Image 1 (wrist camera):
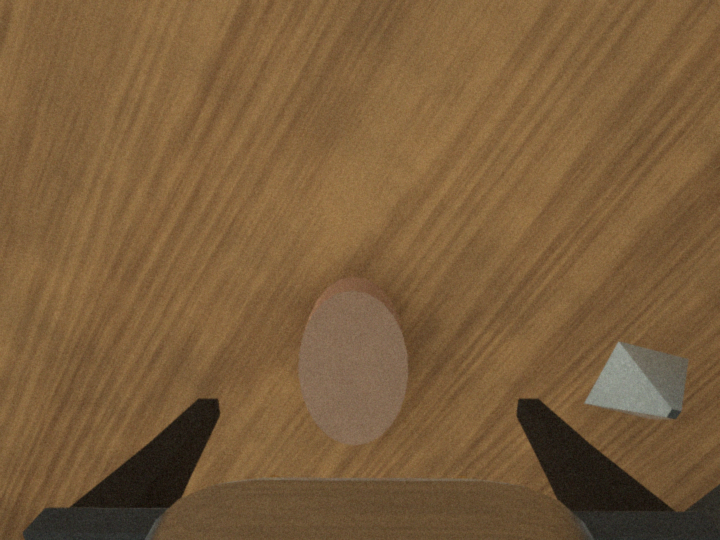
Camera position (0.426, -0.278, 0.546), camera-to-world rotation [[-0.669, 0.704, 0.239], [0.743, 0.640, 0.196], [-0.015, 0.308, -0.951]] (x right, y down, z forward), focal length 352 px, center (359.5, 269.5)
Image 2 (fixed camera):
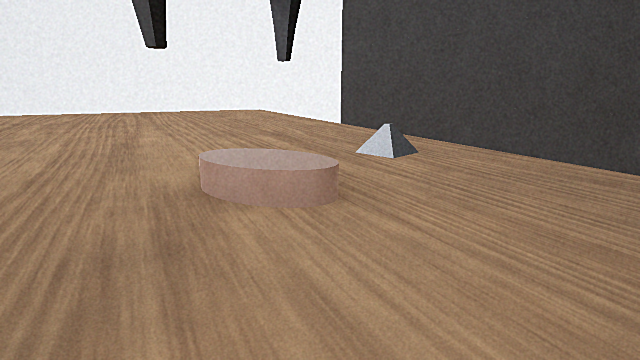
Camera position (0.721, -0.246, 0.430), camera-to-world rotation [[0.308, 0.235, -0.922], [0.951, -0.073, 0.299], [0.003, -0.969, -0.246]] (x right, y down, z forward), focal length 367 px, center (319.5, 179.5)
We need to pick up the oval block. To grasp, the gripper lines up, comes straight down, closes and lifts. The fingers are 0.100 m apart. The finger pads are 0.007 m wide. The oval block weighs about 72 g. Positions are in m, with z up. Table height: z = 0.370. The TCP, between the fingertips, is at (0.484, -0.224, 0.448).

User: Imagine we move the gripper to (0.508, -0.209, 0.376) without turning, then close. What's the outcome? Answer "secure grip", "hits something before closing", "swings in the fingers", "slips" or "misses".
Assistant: secure grip

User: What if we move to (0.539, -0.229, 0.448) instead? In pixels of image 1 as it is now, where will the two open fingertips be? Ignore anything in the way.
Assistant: (125, 489) and (394, 490)

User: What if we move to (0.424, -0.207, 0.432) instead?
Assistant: (376, 296) and (668, 295)

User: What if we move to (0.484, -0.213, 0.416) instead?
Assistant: (270, 370) and (504, 370)

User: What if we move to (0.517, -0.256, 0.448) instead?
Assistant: (87, 412) and (379, 412)
